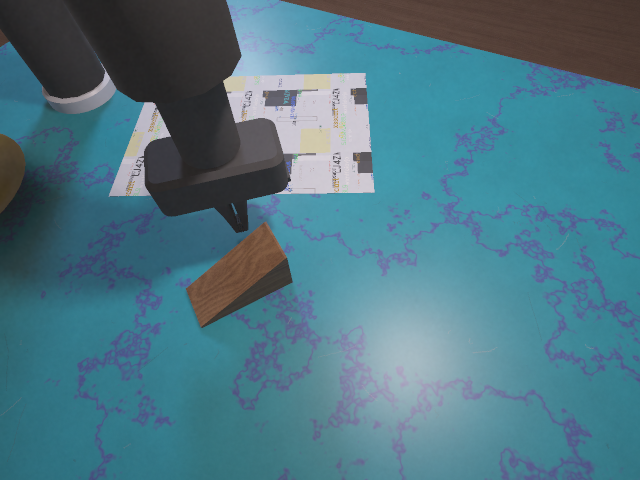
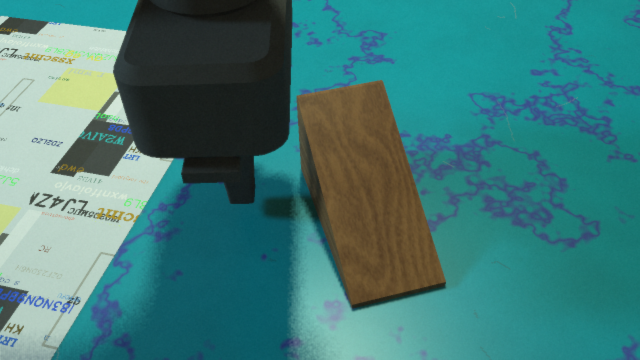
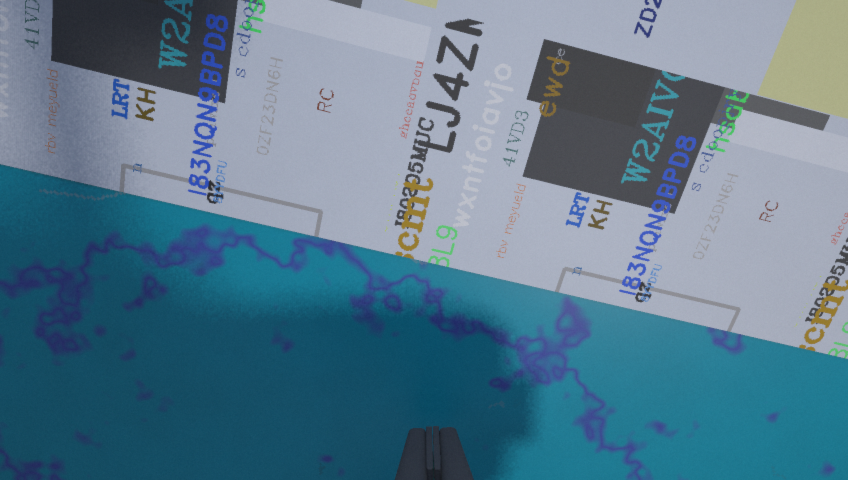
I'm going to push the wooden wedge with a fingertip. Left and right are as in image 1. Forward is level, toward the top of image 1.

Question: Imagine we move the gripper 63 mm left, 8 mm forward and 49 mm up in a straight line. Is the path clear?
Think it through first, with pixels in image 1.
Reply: Path of the gripper's tip: (241, 227) to (164, 193)
Height above the table: 8 mm to 57 mm
Nothing is in the way.
Answer: Yes
